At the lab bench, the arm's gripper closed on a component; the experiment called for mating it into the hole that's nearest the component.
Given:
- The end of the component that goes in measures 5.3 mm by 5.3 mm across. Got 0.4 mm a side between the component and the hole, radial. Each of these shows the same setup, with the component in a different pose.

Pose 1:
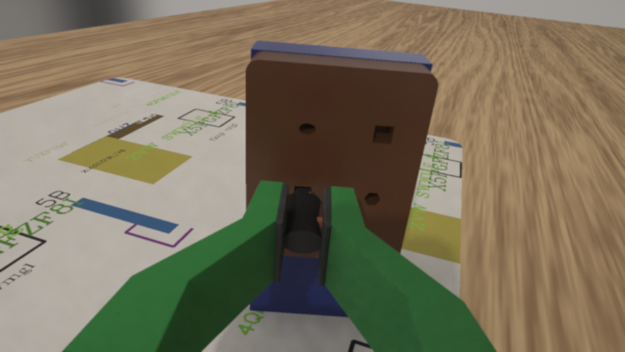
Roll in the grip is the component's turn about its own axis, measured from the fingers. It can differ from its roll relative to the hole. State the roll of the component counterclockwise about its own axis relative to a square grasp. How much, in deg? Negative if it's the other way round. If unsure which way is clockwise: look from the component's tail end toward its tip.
0
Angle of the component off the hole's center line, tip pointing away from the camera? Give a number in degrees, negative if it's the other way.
+1
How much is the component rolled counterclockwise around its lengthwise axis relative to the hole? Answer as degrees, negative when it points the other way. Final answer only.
0
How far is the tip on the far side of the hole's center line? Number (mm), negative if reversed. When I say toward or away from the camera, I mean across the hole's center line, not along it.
-3.0
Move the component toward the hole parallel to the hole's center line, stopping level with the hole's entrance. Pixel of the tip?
[303, 186]
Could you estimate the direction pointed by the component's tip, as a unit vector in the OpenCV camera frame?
[-0.02, -0.47, 0.88]

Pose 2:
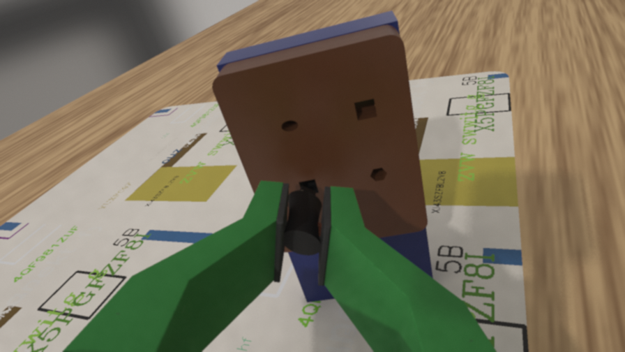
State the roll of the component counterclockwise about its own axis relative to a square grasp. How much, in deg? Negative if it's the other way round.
-21
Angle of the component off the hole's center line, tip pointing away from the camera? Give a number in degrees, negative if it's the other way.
+4
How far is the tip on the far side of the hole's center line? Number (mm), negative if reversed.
-1.7
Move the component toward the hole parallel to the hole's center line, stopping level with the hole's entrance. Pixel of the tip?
[306, 183]
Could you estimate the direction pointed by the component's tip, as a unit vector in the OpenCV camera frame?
[0.03, -0.48, 0.88]

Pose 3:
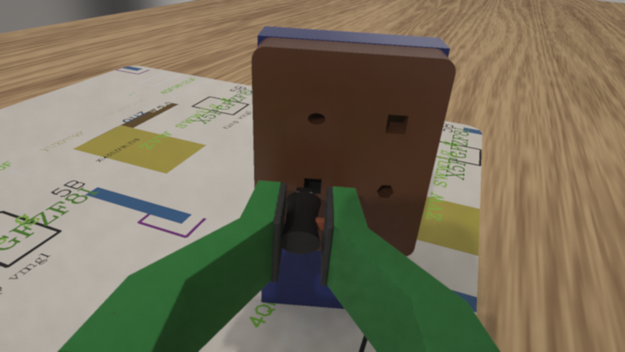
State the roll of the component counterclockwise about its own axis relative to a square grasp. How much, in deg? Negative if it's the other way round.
0
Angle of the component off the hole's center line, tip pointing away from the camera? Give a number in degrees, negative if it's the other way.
+2
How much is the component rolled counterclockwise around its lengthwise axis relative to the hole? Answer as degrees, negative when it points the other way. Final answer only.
-1
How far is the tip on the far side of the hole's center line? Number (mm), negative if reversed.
+2.0
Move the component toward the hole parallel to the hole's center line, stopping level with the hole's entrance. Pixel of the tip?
[304, 190]
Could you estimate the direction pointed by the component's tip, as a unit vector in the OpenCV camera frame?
[0.03, -0.48, 0.88]

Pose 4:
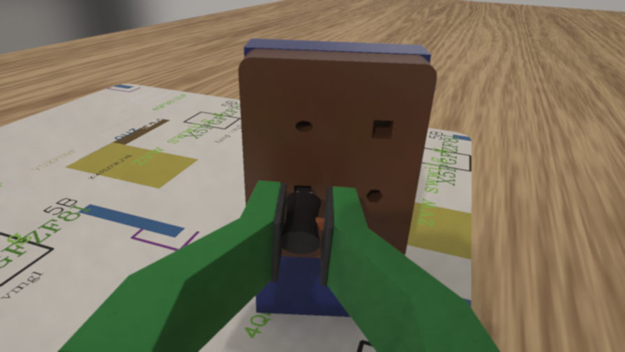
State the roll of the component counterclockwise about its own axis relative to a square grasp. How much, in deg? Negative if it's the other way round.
0
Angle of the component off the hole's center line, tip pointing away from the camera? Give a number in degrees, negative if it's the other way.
0
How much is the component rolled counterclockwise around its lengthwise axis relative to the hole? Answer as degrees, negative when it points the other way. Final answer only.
-3
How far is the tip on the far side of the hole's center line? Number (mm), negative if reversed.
-1.4
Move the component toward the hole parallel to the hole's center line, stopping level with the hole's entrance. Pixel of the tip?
[304, 189]
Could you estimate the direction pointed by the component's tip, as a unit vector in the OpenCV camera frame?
[0.03, -0.48, 0.88]
